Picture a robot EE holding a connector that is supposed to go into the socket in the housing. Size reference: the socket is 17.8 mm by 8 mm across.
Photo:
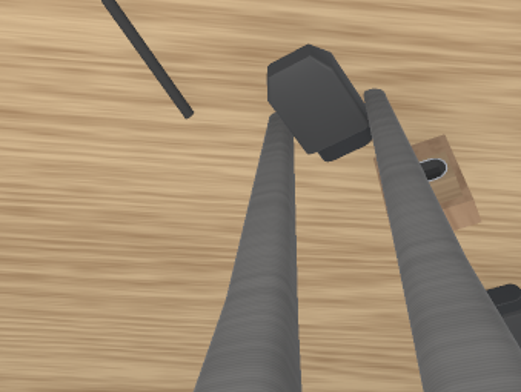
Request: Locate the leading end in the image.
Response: [348, 145]
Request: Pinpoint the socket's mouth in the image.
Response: [417, 174]
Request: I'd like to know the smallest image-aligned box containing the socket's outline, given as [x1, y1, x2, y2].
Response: [388, 159, 445, 189]
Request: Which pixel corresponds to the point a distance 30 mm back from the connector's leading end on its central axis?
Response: [295, 70]
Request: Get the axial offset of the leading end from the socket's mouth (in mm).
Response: 19 mm
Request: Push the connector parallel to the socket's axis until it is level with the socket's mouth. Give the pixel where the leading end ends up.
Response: [368, 190]
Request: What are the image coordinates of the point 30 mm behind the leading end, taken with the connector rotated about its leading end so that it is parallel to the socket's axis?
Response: [310, 64]
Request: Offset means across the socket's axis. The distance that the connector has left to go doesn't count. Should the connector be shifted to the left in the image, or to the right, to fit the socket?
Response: It should be shifted to the right.
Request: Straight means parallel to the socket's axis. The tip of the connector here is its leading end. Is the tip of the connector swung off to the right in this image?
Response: Yes.
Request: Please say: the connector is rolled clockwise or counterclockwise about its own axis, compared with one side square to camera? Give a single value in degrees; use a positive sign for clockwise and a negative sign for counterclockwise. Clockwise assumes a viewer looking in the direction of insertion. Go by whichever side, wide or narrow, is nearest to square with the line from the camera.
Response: 17
